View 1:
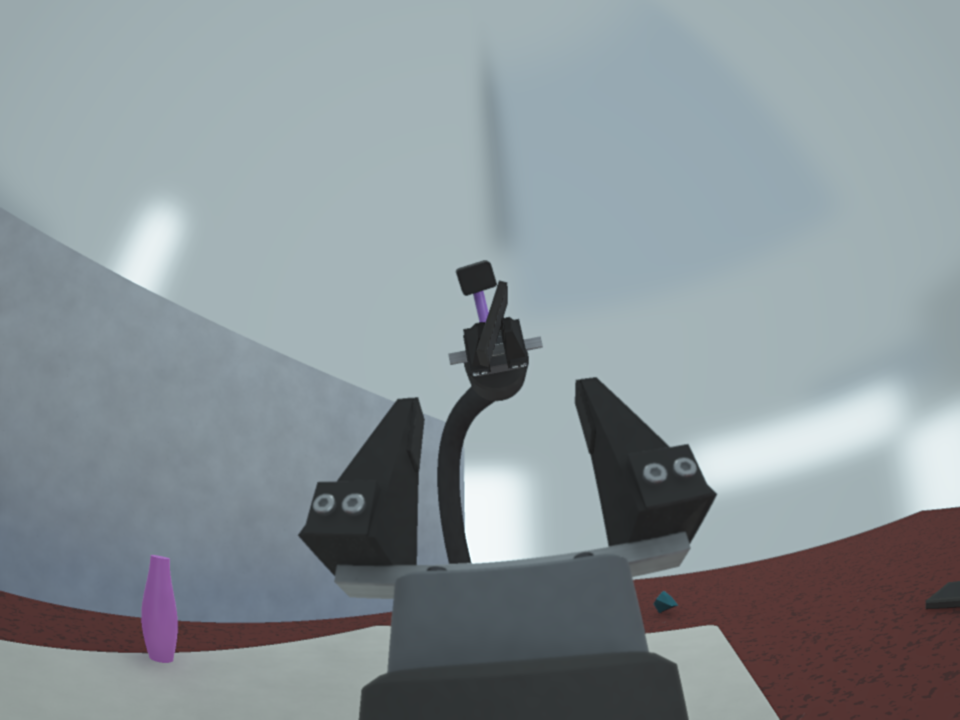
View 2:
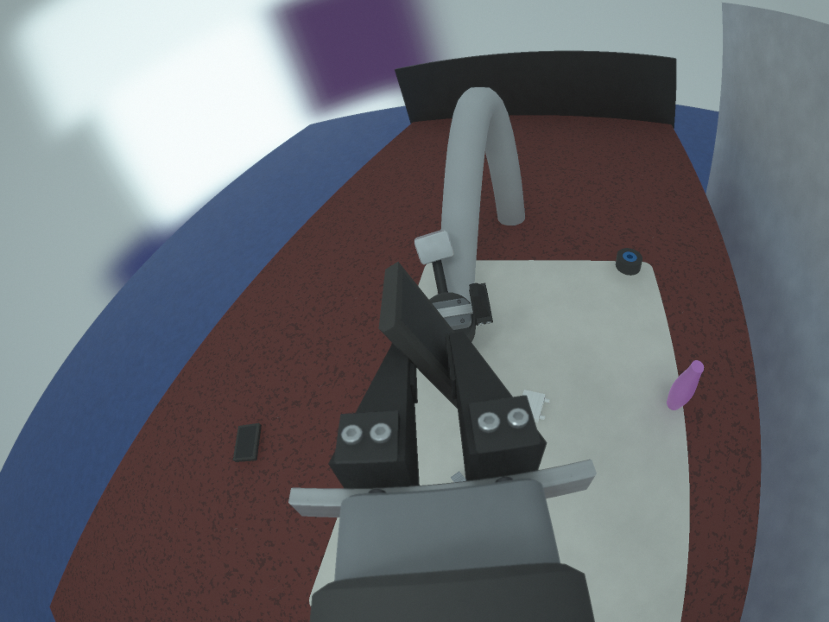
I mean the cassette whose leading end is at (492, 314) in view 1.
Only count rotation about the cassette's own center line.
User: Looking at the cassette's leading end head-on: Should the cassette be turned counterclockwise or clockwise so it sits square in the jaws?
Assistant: counterclockwise
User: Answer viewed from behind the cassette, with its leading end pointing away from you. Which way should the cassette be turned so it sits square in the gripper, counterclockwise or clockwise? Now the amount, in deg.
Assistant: 27.2° clockwise
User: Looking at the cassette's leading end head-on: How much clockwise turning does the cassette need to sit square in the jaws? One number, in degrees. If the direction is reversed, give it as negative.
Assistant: -27.2
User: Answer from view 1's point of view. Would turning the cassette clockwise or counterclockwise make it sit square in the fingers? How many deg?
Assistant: 27.2° counterclockwise
